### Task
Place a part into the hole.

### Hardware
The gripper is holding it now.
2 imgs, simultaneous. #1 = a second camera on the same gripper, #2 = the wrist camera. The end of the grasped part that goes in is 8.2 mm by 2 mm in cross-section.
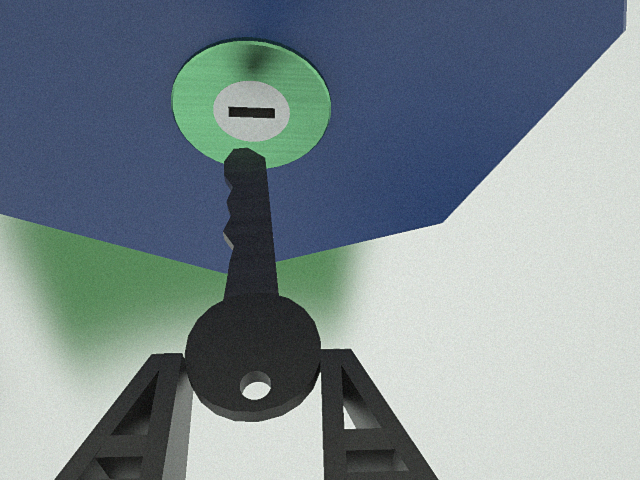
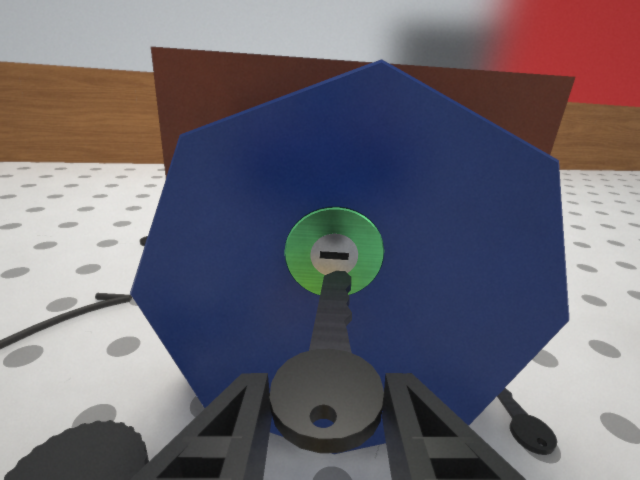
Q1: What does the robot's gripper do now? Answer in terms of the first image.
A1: Swing the part's rear end 6 degrees left, pivoting on its tip. Roll it 4 degrees clockwise, as seen from its rear end. Move the part 1 mm right. Then push it straight in.
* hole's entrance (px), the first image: x=251, y=112
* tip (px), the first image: x=241, y=152
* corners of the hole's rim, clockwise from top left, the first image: x=228, y=106, x=274, y=108, x=274, y=118, x=228, y=116
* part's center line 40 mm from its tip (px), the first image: x=253, y=351
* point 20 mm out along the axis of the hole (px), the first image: x=246, y=188
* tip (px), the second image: x=340, y=274
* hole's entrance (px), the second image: x=334, y=255
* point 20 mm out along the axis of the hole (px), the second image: x=336, y=291
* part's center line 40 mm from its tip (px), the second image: x=326, y=392
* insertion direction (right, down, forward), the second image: [0.01, -0.40, 0.92]
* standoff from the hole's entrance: 11 mm
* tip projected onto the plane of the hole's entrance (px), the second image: x=338, y=255
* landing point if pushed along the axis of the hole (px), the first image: x=244, y=112
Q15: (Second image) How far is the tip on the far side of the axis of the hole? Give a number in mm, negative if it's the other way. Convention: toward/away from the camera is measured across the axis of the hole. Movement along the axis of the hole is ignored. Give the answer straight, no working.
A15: 0
